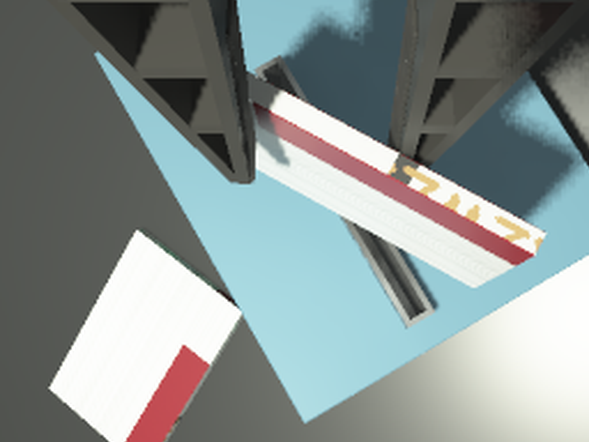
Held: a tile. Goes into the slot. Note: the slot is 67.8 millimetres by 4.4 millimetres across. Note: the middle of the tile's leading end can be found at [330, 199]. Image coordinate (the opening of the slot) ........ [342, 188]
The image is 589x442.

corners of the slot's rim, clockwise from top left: [261, 71], [278, 62], [427, 310], [410, 320]
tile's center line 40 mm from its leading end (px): [333, 143]
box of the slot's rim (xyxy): [261, 62, 427, 320]
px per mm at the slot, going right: 4.3
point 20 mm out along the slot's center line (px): [345, 166]
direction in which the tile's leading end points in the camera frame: [0.00, 0.14, 0.99]

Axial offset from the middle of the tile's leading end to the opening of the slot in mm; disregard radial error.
Hard to tell from nearly end-on: probably 19 to 38 mm. A side view would help.
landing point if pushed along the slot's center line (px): [329, 219]
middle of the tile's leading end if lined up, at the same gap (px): [345, 163]

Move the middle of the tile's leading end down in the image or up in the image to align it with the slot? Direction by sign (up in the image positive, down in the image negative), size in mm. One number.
7.4

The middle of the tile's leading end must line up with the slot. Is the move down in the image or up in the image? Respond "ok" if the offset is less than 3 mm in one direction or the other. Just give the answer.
up

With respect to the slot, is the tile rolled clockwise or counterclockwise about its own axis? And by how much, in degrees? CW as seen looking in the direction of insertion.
counterclockwise, 31°

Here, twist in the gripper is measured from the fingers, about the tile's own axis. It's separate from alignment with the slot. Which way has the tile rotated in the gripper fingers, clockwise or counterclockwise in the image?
Clockwise
